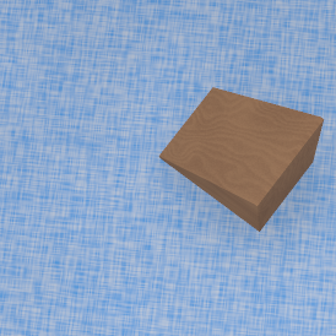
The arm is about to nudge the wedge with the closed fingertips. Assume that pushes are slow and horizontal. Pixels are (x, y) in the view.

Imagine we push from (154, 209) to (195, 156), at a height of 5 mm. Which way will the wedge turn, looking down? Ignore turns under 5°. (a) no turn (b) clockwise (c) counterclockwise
b

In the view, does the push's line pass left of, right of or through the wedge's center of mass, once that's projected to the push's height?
Left of it

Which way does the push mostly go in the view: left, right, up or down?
up
